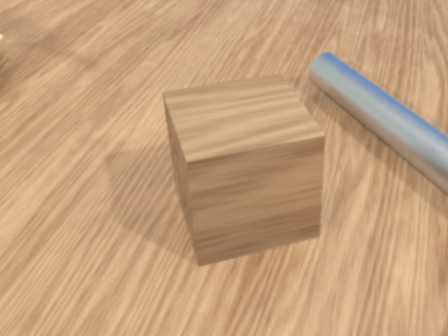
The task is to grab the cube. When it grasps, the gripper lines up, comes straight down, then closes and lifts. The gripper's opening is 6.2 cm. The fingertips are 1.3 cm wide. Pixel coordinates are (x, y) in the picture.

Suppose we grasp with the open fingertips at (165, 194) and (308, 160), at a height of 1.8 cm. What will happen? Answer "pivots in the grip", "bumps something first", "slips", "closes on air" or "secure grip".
secure grip
